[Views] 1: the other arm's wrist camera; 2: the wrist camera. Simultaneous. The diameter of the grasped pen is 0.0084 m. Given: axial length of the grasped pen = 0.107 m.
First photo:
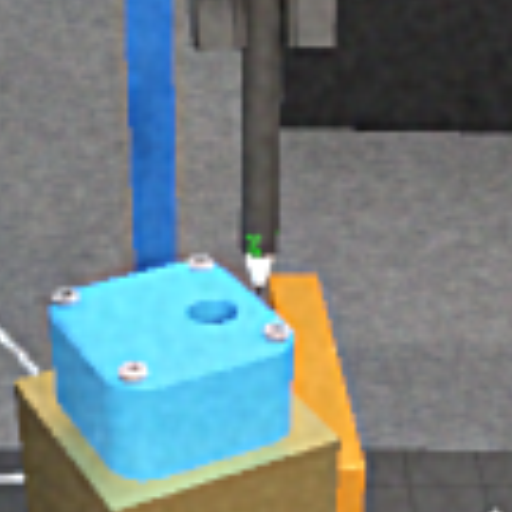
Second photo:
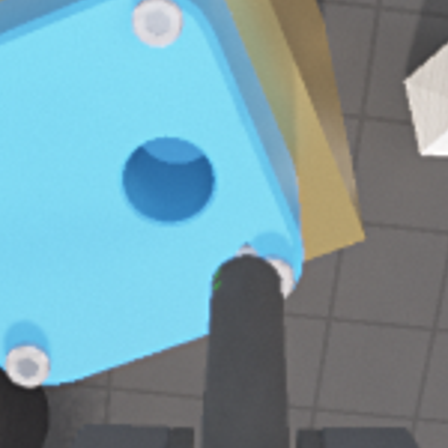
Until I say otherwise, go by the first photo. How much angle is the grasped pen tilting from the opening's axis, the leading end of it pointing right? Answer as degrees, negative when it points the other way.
0
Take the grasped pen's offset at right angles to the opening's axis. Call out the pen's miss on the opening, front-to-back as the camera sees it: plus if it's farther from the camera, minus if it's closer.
-4 mm
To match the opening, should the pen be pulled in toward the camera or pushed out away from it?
Pushed out
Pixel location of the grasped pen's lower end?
[258, 293]
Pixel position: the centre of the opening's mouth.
[212, 309]
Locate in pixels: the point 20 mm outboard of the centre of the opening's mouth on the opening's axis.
[211, 233]
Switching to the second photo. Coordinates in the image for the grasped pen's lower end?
[246, 245]
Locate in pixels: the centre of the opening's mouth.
[168, 181]
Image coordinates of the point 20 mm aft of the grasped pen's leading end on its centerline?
[246, 321]
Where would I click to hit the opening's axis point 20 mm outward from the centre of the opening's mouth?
[157, 247]
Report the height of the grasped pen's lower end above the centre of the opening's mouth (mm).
7
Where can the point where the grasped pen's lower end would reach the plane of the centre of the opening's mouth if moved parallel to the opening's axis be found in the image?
[247, 222]
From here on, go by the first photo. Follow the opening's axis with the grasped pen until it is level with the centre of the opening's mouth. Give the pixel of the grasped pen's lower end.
[258, 319]
